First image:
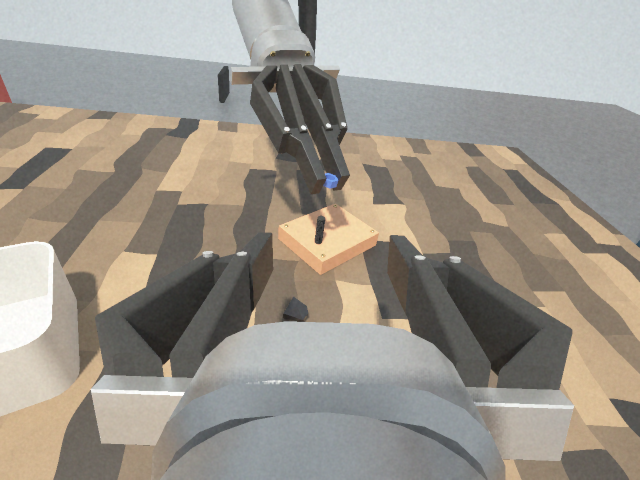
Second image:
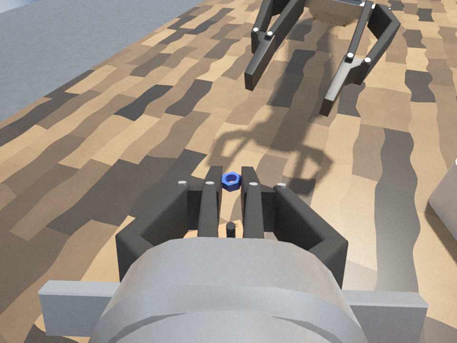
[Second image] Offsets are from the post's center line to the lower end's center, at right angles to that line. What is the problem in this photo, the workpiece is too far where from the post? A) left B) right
B

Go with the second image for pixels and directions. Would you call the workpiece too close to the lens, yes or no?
No

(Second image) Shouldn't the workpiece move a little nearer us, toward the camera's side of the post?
Yes
